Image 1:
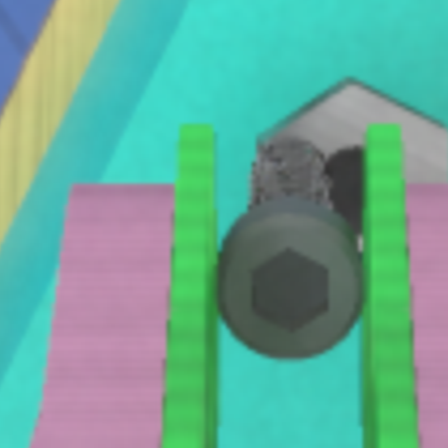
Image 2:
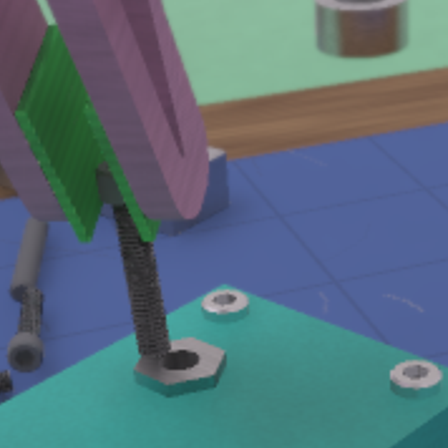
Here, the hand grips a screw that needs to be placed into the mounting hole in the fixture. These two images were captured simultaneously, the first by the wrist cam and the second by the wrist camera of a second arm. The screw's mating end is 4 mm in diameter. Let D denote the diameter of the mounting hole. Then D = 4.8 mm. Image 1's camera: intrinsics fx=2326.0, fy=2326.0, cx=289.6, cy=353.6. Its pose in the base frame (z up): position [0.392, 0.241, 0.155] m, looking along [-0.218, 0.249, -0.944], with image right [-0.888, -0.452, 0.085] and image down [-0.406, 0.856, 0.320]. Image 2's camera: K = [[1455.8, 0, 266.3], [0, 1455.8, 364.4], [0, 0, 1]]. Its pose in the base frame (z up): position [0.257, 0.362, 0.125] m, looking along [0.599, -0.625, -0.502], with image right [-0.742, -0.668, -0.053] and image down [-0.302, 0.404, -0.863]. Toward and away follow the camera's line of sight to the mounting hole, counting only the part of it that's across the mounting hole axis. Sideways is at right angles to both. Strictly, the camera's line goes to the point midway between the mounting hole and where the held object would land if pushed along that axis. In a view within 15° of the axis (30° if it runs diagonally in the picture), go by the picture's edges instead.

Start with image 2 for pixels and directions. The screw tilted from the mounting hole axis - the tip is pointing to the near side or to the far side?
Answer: near side

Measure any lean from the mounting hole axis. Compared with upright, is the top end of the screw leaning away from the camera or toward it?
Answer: away

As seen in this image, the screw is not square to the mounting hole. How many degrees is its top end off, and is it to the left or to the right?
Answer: 4 degrees, to the left

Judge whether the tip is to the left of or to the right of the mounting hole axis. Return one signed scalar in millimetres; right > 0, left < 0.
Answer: -2.8

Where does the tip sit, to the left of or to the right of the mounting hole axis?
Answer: left

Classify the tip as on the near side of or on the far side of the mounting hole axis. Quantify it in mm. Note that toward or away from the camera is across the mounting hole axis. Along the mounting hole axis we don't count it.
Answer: far side, 2.3 mm

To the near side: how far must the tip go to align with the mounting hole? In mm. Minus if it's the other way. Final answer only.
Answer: 2.3
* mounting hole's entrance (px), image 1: (356, 191)
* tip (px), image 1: (290, 173)
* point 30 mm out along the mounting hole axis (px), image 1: (444, 390)
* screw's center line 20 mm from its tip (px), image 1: (290, 271)
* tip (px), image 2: (155, 350)
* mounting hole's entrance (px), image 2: (179, 360)
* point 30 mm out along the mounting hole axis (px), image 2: (156, 115)
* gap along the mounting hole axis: 0.3 mm
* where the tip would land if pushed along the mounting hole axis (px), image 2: (155, 353)
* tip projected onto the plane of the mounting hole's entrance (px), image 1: (289, 171)

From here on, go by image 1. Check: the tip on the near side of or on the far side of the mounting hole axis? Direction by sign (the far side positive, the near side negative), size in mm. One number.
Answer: -2.3

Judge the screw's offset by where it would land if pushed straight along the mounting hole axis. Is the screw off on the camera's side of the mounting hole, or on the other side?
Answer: the camera's side
